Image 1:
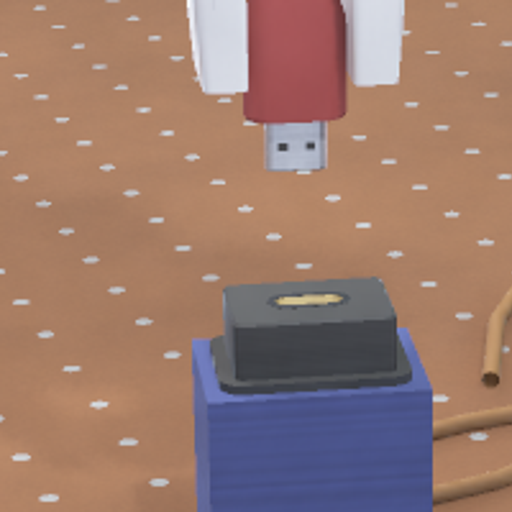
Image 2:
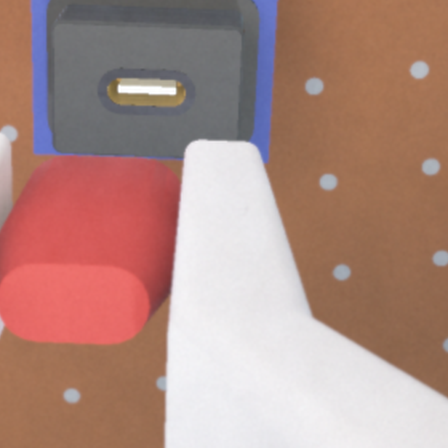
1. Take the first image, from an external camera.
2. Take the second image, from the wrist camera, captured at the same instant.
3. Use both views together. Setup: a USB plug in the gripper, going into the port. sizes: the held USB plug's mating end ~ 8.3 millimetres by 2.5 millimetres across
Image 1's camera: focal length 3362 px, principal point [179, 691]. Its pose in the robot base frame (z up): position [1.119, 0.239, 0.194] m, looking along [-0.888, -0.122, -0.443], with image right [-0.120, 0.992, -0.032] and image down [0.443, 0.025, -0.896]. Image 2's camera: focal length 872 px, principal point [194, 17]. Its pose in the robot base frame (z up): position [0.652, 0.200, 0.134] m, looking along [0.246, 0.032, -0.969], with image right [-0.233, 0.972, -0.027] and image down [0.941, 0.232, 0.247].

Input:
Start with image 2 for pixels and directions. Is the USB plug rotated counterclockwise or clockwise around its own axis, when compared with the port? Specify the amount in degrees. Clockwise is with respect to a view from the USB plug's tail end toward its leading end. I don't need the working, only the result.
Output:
0.0°

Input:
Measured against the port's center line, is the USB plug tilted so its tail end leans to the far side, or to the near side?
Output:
Near side

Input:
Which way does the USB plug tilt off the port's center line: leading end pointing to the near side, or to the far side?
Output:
Far side

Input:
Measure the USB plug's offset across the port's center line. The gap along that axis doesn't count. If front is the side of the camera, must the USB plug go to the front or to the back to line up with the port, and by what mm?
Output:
To the front, 1.4 mm.

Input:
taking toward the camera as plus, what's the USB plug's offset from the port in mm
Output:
-1.4 mm
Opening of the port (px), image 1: [308, 300]
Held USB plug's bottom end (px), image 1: [296, 169]
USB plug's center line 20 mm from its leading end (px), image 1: [293, 18]
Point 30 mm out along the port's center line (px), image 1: [305, 85]
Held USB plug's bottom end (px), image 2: [114, 168]
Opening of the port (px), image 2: [146, 92]
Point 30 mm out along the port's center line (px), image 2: [117, 212]
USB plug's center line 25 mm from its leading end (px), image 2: [74, 297]
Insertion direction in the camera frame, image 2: [0.03, -0.25, 0.97]
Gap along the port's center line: 18.9 mm
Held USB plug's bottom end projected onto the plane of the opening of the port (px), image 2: [133, 100]
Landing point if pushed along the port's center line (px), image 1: [298, 303]

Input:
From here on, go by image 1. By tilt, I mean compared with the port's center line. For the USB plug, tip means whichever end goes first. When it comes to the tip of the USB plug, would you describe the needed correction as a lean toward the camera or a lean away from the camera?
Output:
Away
